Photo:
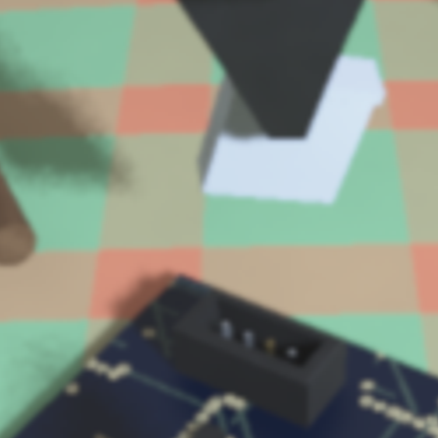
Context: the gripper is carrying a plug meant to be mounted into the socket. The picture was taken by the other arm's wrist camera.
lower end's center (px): (264, 183)
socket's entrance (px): (258, 331)
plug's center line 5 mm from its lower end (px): (273, 158)
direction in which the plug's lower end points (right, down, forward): [-0.25, 0.59, 0.76]
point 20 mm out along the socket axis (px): (255, 231)
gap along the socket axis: 25.7 mm
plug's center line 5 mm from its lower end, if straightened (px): (263, 155)
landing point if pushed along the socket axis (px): (267, 313)
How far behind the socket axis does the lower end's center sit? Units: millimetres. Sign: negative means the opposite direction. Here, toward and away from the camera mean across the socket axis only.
4.2
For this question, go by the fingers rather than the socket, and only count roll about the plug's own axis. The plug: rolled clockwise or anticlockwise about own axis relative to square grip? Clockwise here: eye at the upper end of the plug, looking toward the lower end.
anticlockwise
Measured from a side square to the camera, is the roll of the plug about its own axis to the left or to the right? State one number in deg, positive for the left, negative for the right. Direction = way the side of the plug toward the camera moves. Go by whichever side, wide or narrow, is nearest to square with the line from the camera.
-22
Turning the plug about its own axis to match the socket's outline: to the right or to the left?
left
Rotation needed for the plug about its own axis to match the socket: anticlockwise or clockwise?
clockwise
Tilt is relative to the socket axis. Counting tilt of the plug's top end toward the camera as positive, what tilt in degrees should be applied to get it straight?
-8°
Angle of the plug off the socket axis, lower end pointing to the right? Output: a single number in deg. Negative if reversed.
-16
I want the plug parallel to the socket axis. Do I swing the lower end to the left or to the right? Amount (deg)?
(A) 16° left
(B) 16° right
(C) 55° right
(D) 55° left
B
